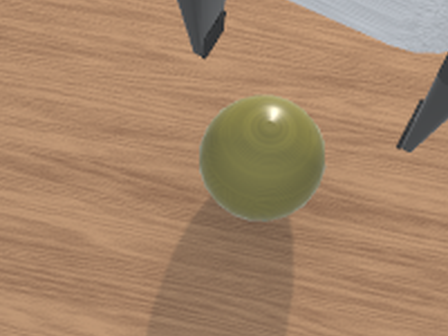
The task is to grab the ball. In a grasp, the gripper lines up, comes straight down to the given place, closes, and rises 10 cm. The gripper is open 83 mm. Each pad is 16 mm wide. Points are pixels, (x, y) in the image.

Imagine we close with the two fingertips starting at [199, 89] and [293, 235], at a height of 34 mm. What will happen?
It's held firmly, and lifts cleanly.
